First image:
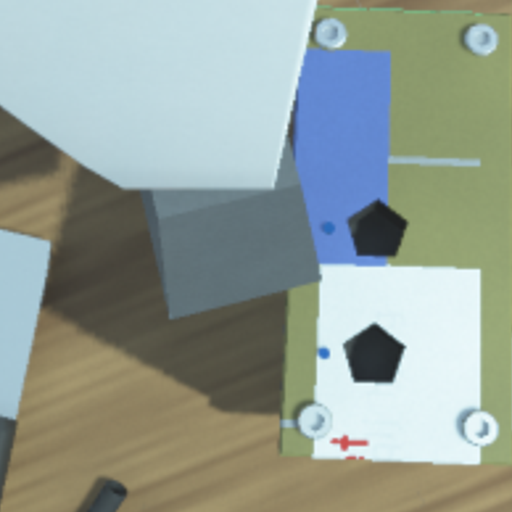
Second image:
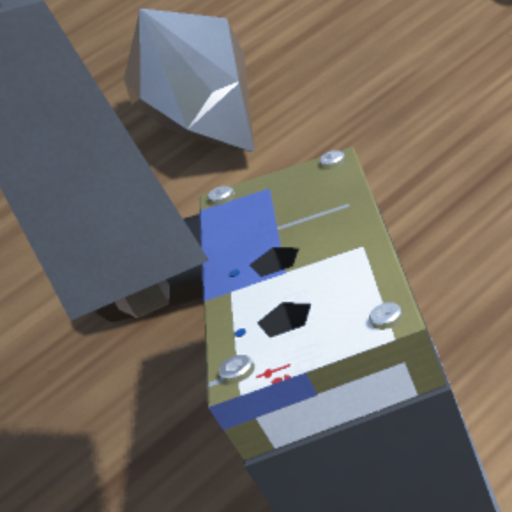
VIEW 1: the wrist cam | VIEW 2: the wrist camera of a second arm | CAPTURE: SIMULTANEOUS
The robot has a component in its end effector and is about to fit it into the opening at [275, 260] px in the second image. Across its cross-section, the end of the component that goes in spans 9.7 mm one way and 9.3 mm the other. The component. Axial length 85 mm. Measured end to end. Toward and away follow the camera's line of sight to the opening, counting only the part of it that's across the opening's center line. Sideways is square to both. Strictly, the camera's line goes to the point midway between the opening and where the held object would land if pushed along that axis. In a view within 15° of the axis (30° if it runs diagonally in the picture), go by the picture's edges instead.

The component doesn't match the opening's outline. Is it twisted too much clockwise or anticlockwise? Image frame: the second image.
anticlockwise

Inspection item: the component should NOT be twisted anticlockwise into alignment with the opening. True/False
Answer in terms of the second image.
True

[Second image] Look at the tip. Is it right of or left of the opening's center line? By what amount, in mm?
left, 24.0 mm

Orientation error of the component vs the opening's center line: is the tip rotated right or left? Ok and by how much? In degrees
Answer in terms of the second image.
left, 3.0 degrees

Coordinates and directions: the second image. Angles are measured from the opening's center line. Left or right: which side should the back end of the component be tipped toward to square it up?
Left

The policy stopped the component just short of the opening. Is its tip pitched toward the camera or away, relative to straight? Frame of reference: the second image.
Its tip is pitched toward the camera.

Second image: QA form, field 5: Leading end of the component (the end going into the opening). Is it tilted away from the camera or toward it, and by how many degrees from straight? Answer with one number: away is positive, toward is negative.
-2.0°
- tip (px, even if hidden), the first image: (227, 227)
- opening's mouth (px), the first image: (377, 230)
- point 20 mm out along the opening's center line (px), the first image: (386, 206)
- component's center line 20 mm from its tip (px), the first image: (222, 197)
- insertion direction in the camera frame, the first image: [0.00, 0.22, 0.98]
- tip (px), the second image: (147, 302)
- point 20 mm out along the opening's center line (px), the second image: (229, 169)
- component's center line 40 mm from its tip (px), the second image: (27, 96)
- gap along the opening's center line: 0.5 mm
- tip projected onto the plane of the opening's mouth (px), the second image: (149, 304)
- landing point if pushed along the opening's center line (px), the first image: (227, 228)
